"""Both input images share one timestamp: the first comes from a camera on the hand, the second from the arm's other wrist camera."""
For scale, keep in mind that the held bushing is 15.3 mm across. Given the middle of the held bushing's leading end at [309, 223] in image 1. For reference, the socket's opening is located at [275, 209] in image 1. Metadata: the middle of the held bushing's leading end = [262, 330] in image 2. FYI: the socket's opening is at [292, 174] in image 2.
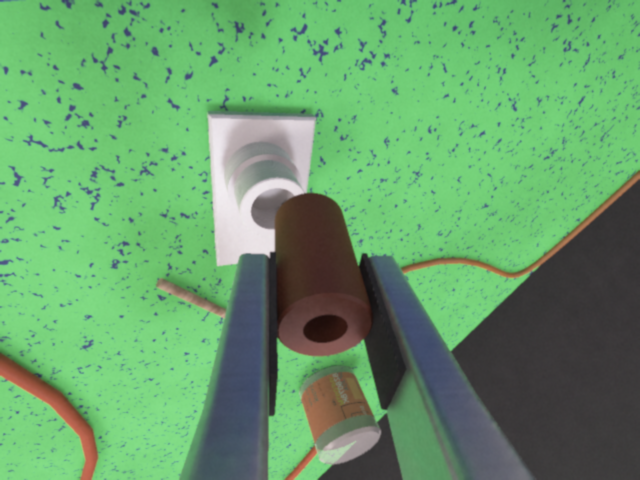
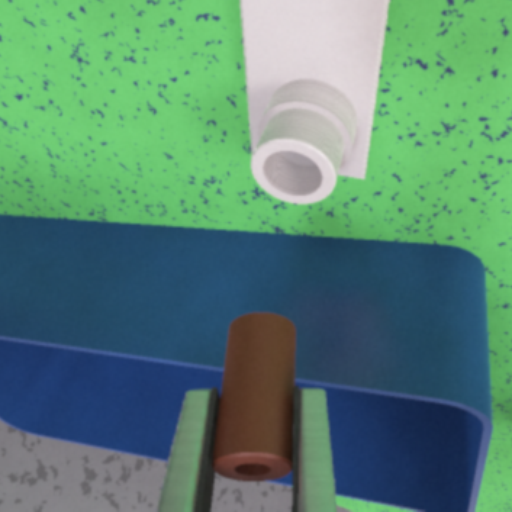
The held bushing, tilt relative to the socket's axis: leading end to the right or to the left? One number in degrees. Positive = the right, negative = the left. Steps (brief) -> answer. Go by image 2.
Leading end at [262, 330]
20 mm back along its center line: [256, 422]
If it were straight, that would be at [234, 420]
The difference has a component of 21.2 px to the right
At about 4.99 px/mm, that's 21.2 / 4.99 = 4.2 mm
Its rear end leans asin(4.2 / 20) = 12° that way, so its leading end points to the left
Answer: -12
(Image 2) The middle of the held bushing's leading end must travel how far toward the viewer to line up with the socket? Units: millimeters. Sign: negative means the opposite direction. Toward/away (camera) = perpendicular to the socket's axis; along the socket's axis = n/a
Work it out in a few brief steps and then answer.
Image 2: leading end at [262, 330], socket at [292, 174]
Image 1: leading end at [309, 223], socket at [275, 209]
Let g be the gap along the axis, d the offset away from image 2's camera, and s the offset to the right in image 2
s ≈ 5.1 mm
In image 2 it looks 36.1 mm out along the axis: 0.72 g + 0.69 d - 0.02 s = 36.1
In image 1 it looks 5.6 mm out along the axis: 0.57 g - 0.67 d - 0.48 s = 5.6
Solving: g = 34.0 mm, d = 16.9 mm
Answer: 16.9
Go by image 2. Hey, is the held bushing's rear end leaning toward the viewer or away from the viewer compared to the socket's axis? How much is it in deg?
4 deg toward
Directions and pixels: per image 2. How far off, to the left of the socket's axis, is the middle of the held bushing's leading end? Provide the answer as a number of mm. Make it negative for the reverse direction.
-5.1
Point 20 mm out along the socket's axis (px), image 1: [291, 247]
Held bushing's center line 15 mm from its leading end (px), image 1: [316, 269]
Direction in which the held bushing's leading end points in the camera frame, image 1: [-0.11, -0.62, 0.78]
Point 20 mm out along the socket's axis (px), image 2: [271, 234]
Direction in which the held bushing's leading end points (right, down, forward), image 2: [-0.02, -0.67, 0.74]
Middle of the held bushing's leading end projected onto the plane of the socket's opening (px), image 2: [297, 220]
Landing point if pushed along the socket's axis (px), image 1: [273, 158]
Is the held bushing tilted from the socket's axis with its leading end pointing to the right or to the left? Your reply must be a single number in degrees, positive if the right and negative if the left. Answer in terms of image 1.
12
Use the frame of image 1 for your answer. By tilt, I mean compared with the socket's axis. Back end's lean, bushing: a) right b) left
b
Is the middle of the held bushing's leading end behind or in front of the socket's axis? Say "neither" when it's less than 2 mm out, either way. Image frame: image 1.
In front
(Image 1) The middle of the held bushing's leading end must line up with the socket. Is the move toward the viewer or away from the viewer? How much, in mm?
16.5 mm away
